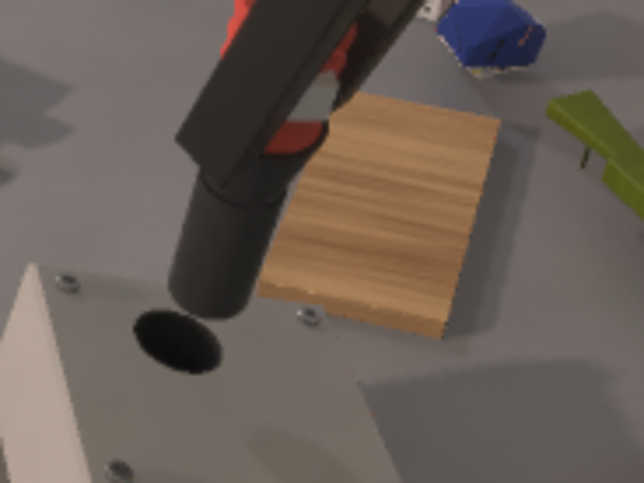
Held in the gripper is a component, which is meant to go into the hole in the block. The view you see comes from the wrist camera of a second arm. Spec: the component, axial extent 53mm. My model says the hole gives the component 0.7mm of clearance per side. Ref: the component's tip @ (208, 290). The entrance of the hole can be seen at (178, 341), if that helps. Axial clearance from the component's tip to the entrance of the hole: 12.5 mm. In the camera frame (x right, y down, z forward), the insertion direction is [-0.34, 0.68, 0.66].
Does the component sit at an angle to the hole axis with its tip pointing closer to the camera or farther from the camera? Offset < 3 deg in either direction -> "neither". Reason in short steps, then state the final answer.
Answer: If it were straight, the component would be seen about 57° from end-on
It's seen about 46° from end-on
Its tail end leans 57 - 46 = 11° closer to the camera, so its tip points farther from the camera
=> farther
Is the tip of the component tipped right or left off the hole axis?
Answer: right
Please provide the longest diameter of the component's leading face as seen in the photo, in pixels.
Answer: 80
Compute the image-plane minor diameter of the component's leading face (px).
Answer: 56
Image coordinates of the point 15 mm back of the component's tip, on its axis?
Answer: (230, 220)
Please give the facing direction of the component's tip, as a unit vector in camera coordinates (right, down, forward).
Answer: [-0.19, 0.58, 0.79]
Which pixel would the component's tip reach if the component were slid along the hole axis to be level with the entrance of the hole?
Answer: (180, 349)
